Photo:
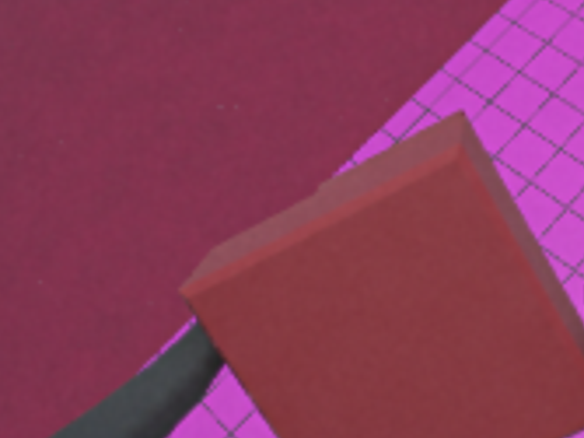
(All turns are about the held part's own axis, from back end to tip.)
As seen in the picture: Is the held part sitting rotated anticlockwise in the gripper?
Yes
